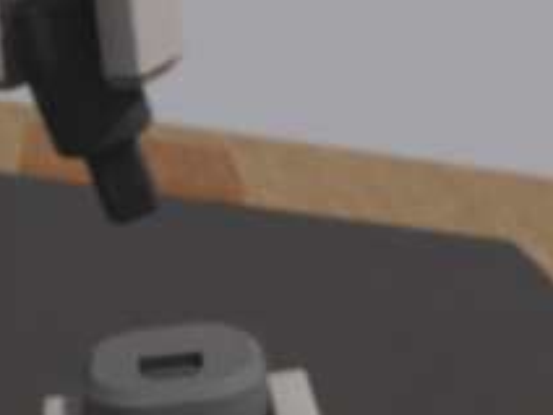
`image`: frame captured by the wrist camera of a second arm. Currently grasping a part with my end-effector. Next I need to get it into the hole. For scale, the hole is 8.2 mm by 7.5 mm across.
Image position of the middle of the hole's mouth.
[170, 365]
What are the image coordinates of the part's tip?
[134, 208]
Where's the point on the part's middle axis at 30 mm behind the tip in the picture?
[56, 11]
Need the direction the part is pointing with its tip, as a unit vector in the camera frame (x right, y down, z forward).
[0.31, 0.76, 0.57]
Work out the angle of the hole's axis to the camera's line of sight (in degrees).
67°
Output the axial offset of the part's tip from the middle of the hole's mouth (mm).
12.7 mm
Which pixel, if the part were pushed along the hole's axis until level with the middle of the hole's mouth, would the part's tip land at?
[143, 292]
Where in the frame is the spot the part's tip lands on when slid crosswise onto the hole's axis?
[160, 269]
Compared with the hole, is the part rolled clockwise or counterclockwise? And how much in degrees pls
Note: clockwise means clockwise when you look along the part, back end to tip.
Counterclockwise, 7°
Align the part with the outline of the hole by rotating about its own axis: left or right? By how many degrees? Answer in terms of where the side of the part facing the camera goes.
Left, 7°
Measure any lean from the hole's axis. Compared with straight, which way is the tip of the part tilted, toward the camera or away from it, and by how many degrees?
Away from the camera, 11°
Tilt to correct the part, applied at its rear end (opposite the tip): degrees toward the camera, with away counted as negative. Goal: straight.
-11°
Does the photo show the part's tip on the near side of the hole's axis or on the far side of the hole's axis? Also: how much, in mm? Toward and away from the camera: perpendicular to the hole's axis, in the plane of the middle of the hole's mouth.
Far side, 28.7 mm
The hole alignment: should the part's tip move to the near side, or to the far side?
Near side
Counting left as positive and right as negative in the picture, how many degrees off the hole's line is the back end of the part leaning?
13°
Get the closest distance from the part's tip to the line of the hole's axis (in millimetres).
28.8 mm
